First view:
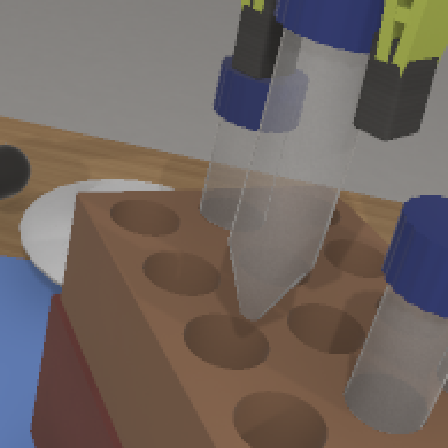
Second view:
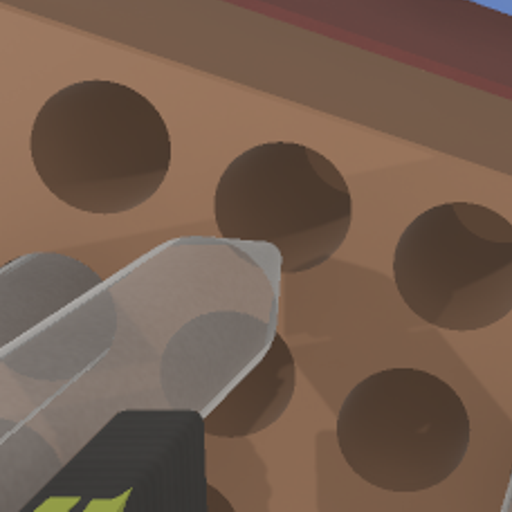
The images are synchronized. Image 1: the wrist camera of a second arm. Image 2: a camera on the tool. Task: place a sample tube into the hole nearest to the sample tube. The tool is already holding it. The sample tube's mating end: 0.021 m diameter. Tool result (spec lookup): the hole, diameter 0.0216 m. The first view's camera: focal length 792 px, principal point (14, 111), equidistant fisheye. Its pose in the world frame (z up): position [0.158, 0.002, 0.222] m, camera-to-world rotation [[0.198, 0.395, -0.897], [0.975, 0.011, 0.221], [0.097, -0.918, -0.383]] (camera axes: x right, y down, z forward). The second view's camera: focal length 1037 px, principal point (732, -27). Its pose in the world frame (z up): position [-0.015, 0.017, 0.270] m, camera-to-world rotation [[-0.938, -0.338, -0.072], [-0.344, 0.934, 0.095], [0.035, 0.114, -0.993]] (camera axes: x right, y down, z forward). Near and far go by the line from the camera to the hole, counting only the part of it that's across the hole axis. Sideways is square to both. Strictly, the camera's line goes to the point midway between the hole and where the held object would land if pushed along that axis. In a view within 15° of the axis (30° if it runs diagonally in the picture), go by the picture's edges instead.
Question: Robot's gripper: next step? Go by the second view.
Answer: Tilt the sample tube's back end 3 degrees right, pivoting on its leading end. Shift the sample tube 0.5 mm right and 5.7 mm up in the image. Then slide it straight in.
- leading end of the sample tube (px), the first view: (250, 313)
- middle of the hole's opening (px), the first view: (226, 340)
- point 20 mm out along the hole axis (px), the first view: (246, 272)
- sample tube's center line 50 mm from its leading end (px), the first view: (309, 127)
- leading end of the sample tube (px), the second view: (264, 258)
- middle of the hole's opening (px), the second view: (283, 208)
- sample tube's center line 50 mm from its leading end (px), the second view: (47, 436)
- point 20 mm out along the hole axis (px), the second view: (226, 256)
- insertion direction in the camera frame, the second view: [-0.03, -0.11, 0.99]
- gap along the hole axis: 6.6 mm
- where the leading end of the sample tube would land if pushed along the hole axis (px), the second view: (281, 242)
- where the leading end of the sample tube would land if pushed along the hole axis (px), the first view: (243, 334)
